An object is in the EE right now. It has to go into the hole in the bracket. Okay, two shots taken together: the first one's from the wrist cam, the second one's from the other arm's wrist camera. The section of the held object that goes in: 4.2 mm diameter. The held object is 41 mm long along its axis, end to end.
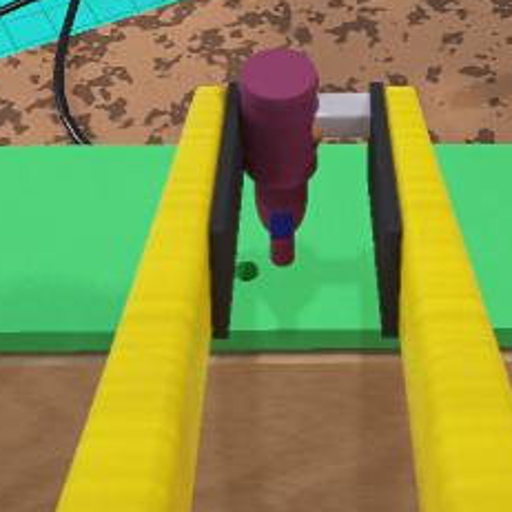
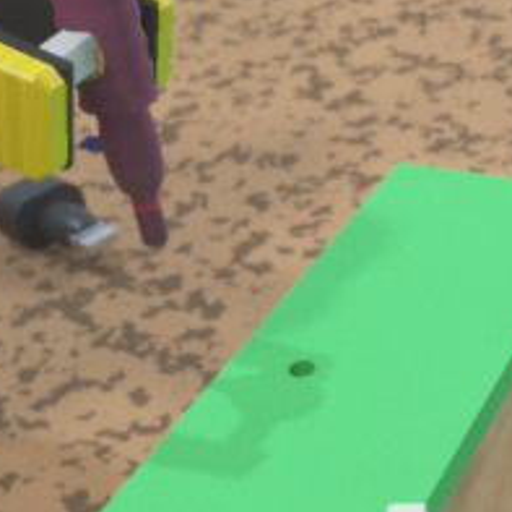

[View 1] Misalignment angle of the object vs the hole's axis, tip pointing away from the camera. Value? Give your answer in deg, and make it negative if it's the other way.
0
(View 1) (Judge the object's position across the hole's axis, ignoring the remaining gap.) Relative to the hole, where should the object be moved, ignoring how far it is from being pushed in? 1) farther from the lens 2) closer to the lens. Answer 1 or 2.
1
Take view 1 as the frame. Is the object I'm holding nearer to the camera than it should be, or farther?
It's nearer than it should be.
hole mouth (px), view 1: (246, 271)
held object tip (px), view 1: (282, 257)
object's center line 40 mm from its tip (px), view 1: (278, 79)
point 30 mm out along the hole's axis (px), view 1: (240, 163)
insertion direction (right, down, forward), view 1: [-0.02, 0.75, 0.66]
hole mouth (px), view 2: (302, 368)
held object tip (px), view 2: (155, 240)
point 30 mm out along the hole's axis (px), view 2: (272, 210)
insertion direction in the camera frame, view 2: [0.05, 0.74, 0.67]
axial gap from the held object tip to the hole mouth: 26.2 mm
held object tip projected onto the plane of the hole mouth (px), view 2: (190, 376)
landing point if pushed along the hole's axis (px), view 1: (284, 349)
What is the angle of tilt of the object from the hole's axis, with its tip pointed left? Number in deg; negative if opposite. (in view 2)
0
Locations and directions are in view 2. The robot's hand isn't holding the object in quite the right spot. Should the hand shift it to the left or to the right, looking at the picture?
It should shift it to the right.
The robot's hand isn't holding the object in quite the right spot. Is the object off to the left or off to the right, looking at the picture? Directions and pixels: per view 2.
It's off to the left.
